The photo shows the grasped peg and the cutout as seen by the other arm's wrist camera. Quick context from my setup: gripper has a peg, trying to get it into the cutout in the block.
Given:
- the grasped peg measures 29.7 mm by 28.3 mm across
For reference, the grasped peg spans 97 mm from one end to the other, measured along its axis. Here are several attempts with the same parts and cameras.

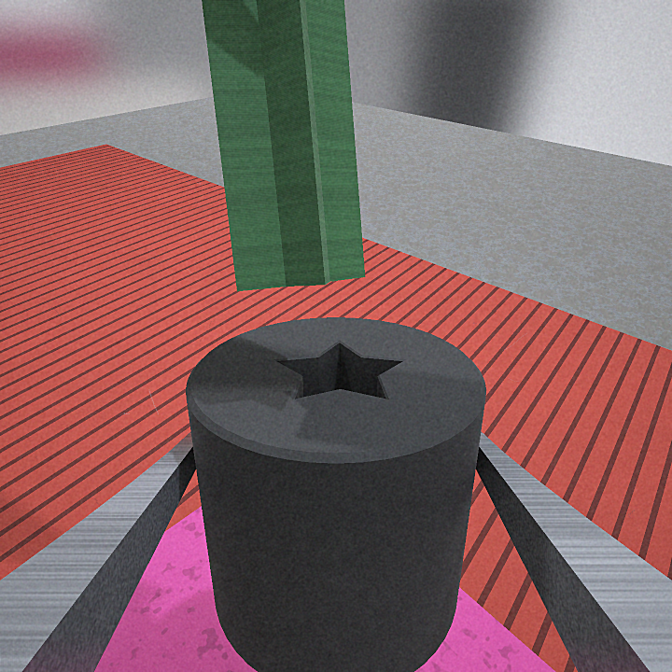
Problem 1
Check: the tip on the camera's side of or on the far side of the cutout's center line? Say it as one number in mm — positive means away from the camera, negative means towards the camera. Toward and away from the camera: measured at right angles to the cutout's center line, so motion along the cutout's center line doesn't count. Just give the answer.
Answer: -11

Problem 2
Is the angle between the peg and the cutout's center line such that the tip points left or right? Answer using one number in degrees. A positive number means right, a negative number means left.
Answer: 4.5

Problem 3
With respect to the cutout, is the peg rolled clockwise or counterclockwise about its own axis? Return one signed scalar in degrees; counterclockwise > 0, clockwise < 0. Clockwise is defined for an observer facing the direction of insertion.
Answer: -10.1

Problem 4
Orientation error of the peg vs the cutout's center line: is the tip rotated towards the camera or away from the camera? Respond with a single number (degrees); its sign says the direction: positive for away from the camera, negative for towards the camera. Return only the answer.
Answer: -13.4

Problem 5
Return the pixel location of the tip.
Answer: (297, 283)

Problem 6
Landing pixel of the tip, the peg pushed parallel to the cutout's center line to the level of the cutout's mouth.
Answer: (300, 390)

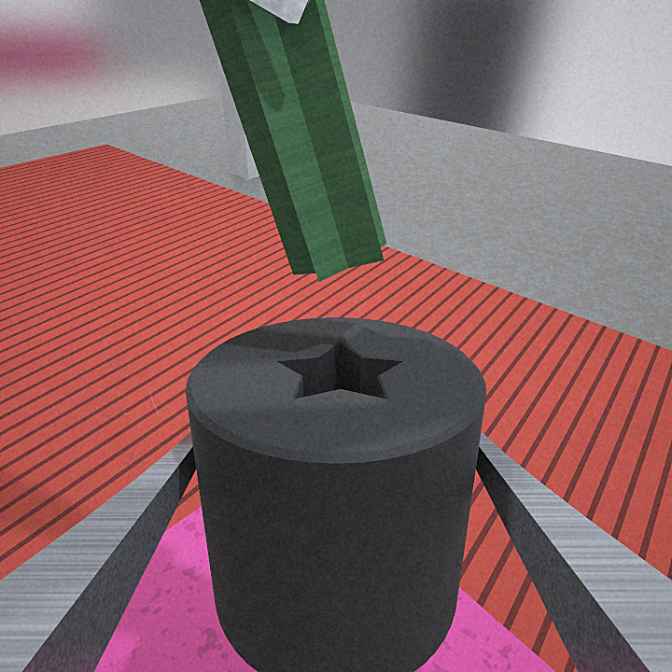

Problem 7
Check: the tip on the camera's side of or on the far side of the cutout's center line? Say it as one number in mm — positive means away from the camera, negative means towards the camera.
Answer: 21

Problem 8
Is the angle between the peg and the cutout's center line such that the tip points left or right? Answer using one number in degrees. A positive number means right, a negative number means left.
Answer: 16.6

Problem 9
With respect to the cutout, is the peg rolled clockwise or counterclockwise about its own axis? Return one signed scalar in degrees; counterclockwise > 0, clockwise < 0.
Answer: 9.8

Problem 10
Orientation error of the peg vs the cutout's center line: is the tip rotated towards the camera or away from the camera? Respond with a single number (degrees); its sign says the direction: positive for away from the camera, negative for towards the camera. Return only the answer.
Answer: -0.1

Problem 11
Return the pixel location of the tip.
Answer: (343, 262)

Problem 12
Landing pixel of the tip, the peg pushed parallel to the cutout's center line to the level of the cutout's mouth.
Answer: (342, 338)

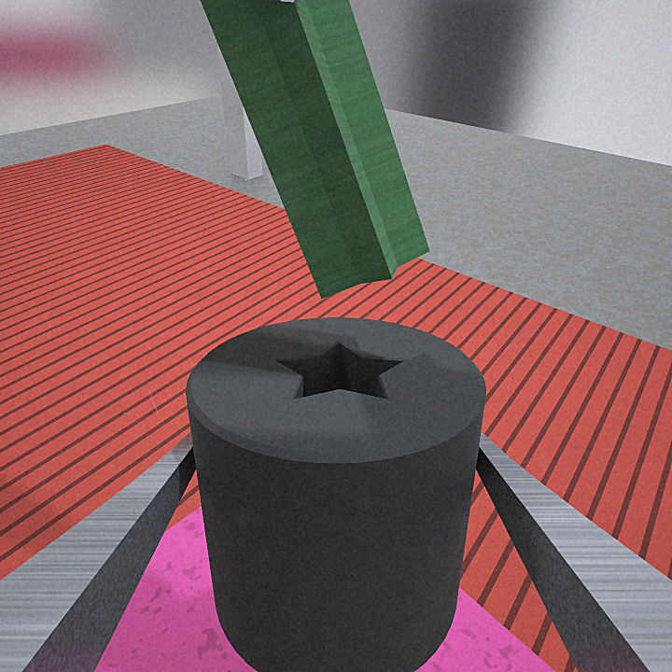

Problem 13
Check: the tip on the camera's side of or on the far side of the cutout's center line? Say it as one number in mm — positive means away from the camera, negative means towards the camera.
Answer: 3

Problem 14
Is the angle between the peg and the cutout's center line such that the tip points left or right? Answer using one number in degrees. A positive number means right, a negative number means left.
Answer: 21.3

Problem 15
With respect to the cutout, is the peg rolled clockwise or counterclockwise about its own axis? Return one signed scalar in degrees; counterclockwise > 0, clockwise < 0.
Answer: -20.2

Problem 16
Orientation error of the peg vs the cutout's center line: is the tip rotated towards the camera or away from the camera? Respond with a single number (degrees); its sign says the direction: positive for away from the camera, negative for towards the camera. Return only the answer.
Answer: -4.1

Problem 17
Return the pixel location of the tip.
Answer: (370, 273)

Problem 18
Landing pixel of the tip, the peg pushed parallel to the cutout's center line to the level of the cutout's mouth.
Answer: (367, 365)

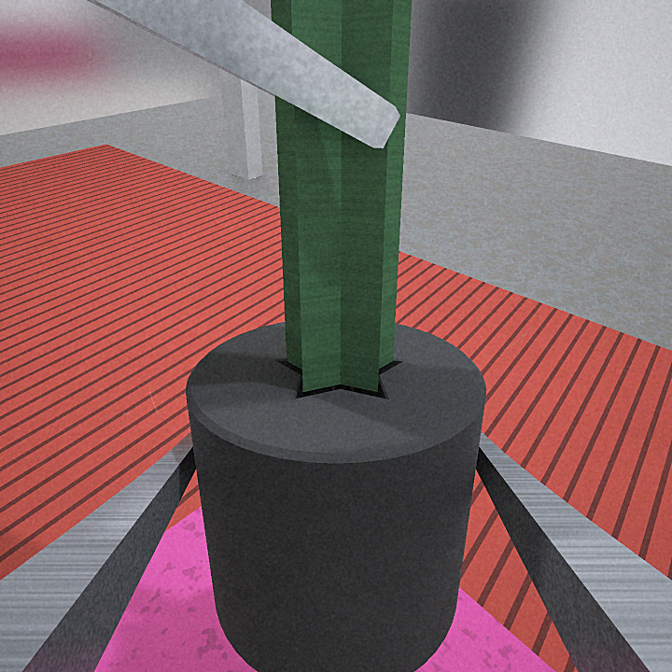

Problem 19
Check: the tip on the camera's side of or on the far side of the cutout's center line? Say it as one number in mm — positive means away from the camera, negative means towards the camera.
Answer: 0

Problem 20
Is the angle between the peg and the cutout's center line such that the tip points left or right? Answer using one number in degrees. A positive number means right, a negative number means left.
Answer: 0.0

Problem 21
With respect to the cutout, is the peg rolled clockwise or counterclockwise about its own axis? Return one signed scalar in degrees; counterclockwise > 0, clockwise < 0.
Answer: 0.0

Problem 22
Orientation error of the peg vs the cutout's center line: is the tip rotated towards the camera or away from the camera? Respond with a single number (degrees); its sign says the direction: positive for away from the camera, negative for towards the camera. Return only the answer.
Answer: 0.0

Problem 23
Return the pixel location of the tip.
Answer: (340, 368)

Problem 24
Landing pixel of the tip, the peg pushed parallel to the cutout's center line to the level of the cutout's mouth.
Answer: (340, 369)

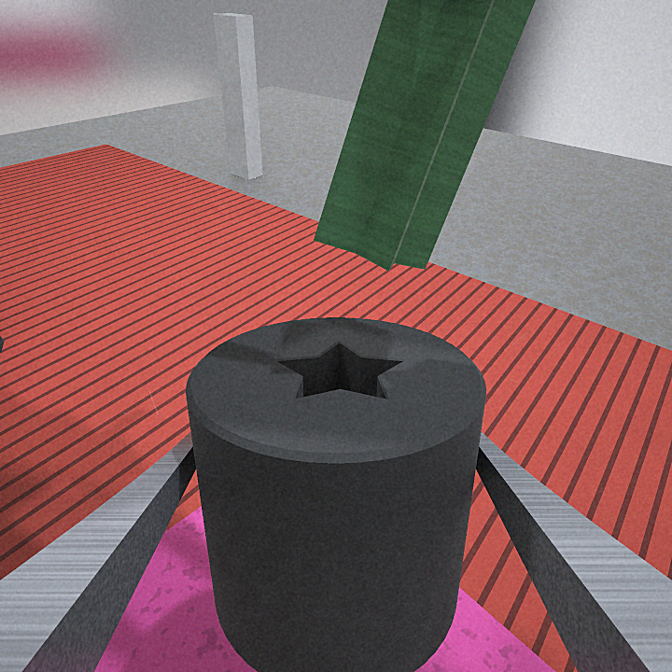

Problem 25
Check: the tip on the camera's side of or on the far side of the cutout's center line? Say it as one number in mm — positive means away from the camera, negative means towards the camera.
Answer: 1

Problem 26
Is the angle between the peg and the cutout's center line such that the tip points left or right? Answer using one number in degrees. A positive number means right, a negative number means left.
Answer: -18.2

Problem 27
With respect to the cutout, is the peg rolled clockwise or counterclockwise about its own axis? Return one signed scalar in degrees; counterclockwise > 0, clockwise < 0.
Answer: -19.5

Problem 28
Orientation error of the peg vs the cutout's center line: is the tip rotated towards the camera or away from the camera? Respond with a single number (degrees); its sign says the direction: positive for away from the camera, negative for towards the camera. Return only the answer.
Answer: -0.9

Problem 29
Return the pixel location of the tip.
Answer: (365, 249)

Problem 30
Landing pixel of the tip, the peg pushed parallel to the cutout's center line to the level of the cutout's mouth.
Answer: (362, 368)
